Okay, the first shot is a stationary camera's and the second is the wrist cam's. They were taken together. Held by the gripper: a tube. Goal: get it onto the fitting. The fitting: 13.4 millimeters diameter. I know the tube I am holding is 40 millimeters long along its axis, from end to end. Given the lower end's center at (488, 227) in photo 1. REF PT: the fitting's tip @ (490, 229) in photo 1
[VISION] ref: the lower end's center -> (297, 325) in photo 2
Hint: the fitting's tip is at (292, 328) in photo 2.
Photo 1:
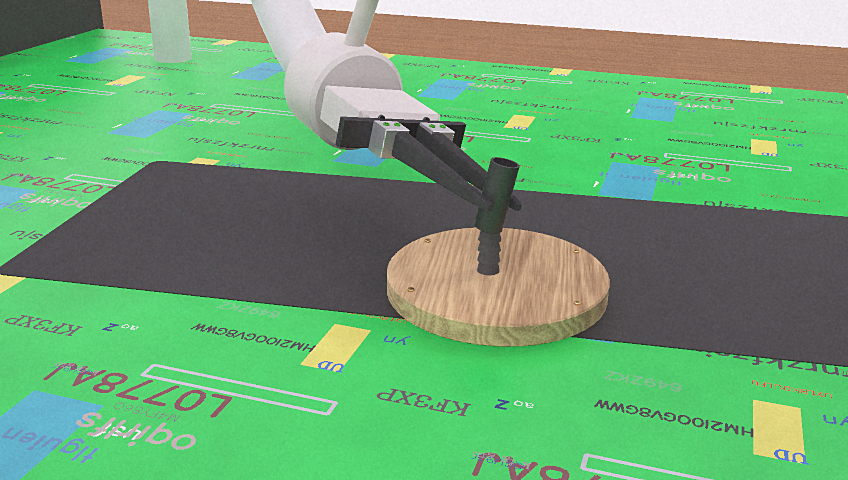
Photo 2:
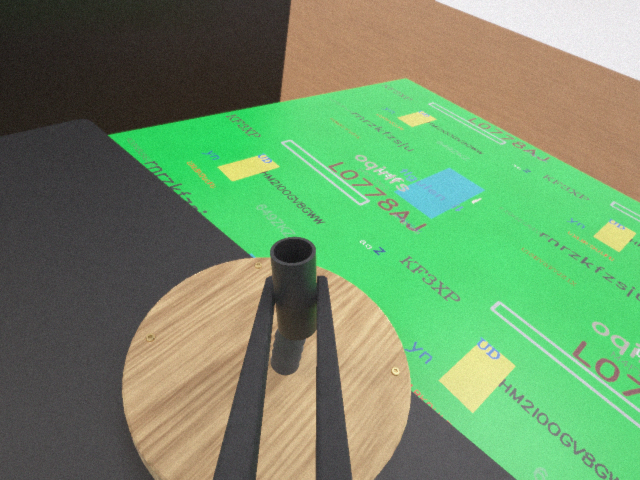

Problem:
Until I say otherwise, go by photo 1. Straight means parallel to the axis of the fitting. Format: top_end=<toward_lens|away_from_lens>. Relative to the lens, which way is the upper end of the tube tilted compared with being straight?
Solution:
top_end=away_from_lens

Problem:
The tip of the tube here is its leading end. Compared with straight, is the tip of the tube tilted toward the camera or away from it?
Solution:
The tip is tilted 2° toward the camera.

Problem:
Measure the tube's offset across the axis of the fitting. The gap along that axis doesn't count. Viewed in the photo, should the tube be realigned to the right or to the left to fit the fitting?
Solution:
Right

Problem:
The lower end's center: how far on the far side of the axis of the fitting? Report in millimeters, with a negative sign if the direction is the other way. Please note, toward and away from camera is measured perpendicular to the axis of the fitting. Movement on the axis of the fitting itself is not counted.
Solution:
-2

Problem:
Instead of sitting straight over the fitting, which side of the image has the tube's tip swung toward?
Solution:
Left

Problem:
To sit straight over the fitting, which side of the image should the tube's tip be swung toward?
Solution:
Right

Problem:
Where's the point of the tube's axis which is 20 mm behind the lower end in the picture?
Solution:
(496, 195)

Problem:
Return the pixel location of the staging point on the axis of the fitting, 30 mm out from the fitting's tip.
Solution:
(492, 179)

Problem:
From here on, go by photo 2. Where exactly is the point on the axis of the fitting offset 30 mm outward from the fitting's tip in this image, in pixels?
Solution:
(302, 280)

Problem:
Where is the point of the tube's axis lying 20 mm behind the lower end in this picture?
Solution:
(295, 290)

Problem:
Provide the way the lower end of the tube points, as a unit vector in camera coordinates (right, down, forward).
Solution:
[0.01, 0.80, 0.61]

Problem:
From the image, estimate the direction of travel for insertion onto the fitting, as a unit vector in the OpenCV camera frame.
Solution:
[-0.17, 0.73, 0.66]

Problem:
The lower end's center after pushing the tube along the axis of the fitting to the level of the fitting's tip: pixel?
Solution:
(297, 327)

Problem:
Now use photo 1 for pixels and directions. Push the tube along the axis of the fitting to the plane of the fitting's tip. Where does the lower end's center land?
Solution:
(487, 230)
